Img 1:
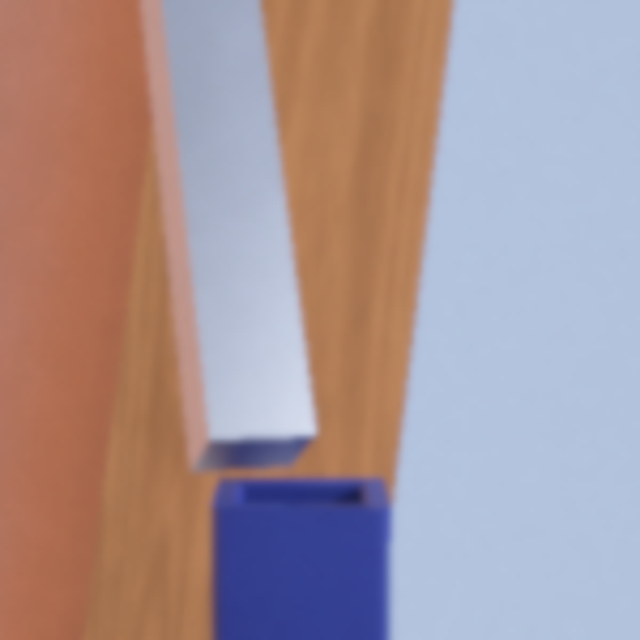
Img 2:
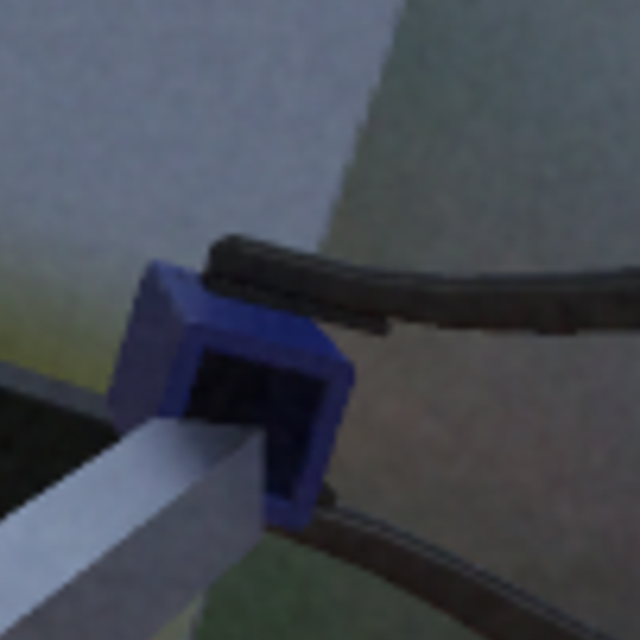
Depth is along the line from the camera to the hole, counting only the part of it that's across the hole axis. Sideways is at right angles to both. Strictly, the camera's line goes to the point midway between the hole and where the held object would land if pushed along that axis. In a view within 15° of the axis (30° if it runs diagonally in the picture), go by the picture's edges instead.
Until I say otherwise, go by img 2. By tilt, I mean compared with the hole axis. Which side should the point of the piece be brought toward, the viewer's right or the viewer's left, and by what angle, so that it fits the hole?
The viewer's left, 23°
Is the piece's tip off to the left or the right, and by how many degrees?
The right, 23°
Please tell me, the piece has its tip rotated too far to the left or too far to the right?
Too far to the right.
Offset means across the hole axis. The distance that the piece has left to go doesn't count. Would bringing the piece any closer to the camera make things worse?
No
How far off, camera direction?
1.7 mm too far from the camera.
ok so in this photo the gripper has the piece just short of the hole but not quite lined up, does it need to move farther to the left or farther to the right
farther to the right
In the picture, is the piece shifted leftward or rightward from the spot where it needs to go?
It's shifted leftward.
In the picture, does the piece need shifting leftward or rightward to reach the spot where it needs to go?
It needs shifting rightward.
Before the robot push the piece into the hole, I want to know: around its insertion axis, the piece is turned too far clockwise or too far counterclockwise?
Too far counterclockwise
